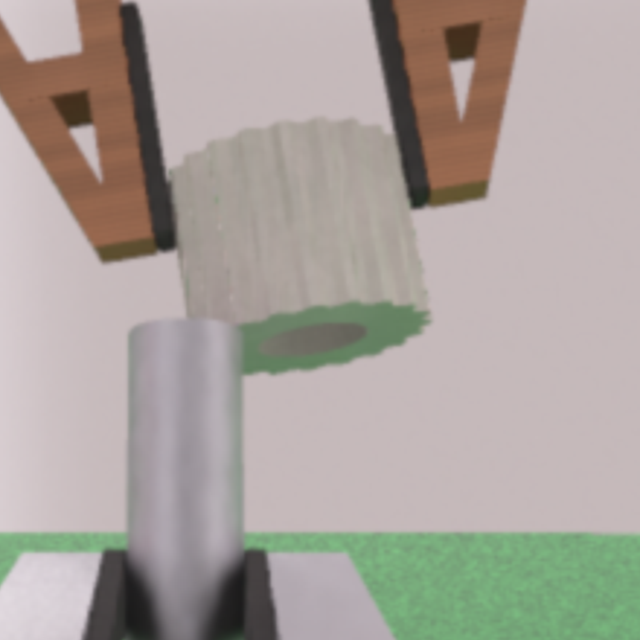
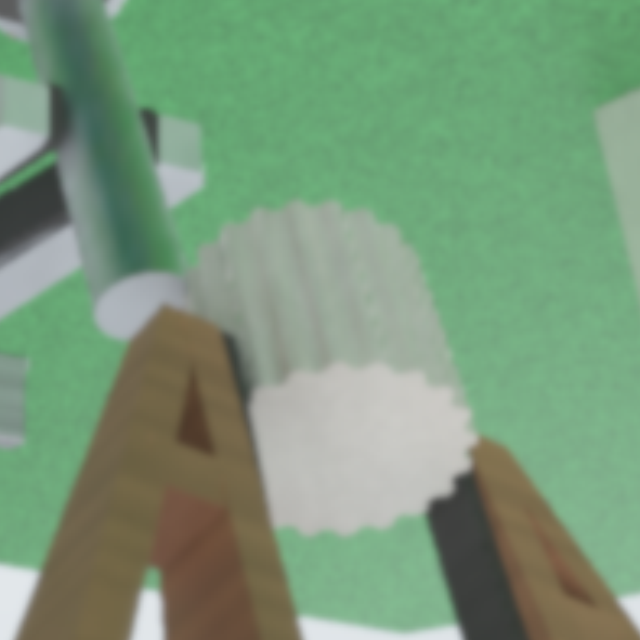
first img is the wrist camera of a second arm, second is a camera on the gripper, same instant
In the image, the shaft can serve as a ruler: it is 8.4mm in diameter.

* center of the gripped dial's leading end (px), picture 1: [312, 340]
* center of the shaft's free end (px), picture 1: [185, 333]
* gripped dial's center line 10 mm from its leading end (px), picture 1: [292, 220]
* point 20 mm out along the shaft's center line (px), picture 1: [186, 84]
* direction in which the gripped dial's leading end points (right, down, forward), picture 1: [0.15, 0.94, -0.30]
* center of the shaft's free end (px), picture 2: [145, 307]
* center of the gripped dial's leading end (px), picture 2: [300, 286]
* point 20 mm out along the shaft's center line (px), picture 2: [214, 552]
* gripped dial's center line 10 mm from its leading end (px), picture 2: [327, 394]
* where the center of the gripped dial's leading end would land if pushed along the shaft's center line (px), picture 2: [294, 270]
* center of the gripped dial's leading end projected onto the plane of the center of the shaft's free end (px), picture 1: [313, 359]
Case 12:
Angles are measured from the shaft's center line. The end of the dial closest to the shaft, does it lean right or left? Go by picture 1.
It leans right.
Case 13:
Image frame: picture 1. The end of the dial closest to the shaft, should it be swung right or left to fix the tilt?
It should be swung left.
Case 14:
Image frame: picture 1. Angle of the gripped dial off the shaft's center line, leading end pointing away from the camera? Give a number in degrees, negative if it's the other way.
0
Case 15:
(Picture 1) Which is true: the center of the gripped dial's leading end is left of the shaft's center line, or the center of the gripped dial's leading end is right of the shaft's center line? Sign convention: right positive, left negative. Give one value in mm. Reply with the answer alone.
9.7
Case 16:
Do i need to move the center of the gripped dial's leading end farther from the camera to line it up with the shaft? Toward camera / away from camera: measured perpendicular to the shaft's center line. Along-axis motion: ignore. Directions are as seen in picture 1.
no
